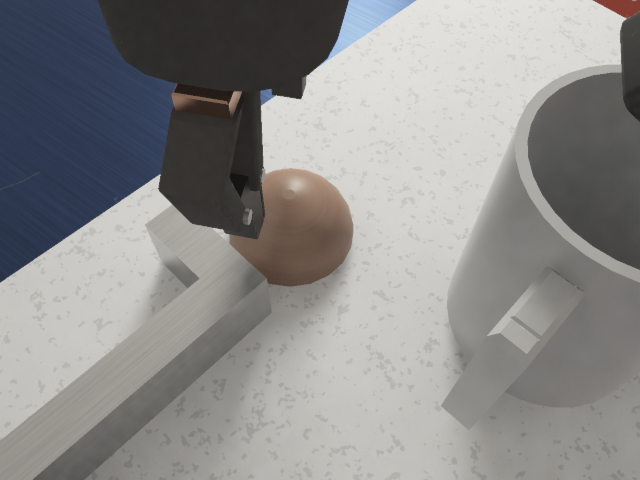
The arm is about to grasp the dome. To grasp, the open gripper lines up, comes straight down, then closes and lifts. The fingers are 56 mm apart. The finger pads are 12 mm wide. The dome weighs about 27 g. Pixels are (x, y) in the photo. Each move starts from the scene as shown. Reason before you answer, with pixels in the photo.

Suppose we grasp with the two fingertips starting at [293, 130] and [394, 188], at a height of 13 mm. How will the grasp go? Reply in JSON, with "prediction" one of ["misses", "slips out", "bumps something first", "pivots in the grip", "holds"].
Way in: clear.
Between the pads: nothing. They close 8 mm to the side of it.
Answer: {"prediction": "misses"}

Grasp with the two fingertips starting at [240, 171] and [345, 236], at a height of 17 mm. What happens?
Way in: clear.
The fingers overlap it by 11 mm from their tips.
They meet a corner or a slope.
That's too steep for friction to hold.
Answer: It slips out of the fingers as they lift.
